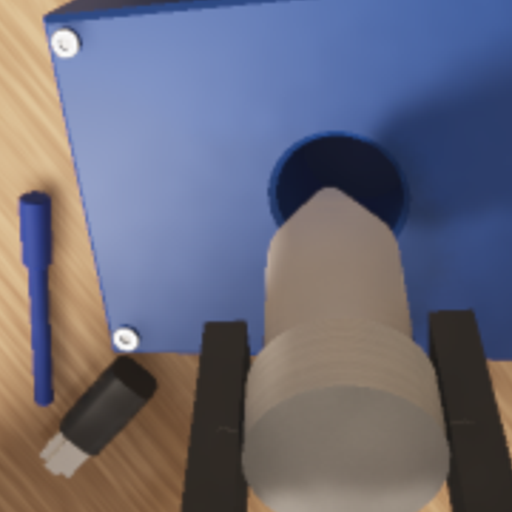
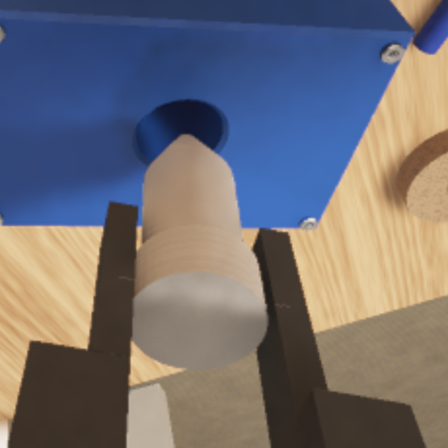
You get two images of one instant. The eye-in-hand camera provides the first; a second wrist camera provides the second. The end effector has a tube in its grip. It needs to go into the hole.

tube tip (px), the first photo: (329, 200)
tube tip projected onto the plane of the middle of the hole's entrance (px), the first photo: (330, 196)
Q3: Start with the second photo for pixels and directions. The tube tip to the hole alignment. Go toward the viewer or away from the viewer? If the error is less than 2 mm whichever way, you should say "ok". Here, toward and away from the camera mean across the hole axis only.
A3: ok
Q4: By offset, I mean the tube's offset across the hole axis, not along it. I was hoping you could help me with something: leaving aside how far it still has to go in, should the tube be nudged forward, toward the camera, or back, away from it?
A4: forward
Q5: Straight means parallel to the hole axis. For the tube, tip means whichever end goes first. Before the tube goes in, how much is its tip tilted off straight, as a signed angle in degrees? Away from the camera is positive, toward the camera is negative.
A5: +12°
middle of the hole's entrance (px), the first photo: (337, 198)
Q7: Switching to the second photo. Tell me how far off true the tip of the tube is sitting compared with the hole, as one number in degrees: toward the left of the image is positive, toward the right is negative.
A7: -6°
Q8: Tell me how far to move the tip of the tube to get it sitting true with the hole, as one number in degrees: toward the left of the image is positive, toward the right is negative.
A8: 6°
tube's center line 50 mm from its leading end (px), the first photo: (338, 359)
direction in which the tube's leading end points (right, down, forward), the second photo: [0.08, -0.56, 0.82]
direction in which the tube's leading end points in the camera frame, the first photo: [0.08, -0.56, 0.82]
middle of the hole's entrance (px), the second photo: (180, 137)
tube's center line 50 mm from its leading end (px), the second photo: (192, 252)
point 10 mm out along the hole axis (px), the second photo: (186, 160)
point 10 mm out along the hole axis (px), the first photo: (329, 218)
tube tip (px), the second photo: (185, 142)
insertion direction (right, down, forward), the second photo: [-0.08, -0.70, 0.71]
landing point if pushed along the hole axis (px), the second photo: (184, 139)
